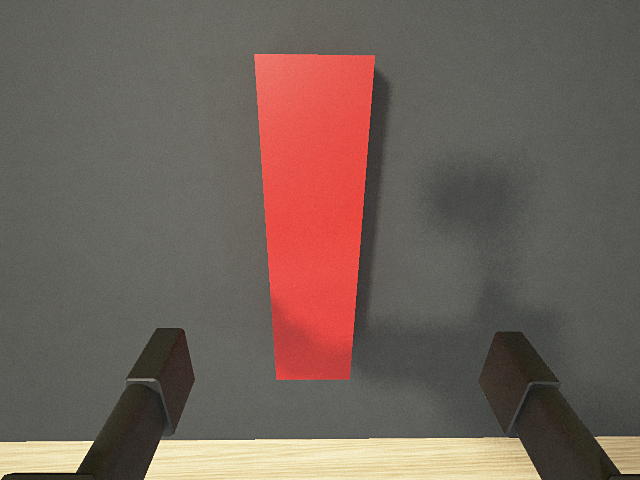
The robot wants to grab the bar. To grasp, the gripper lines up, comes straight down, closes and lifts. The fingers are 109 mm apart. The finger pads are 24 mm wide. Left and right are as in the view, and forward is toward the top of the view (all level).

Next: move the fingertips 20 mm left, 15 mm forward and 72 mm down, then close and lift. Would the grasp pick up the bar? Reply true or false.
true
